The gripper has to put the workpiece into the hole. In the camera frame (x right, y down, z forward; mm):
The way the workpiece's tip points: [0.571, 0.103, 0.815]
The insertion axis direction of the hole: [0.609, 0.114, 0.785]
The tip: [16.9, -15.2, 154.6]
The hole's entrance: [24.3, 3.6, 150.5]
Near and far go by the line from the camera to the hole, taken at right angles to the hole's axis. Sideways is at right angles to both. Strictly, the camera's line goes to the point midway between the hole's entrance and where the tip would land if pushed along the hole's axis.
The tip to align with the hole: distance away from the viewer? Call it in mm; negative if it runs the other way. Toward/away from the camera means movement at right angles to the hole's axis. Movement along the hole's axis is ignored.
-12.9
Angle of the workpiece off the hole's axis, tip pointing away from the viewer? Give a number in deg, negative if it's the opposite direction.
3
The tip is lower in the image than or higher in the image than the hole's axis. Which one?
Higher
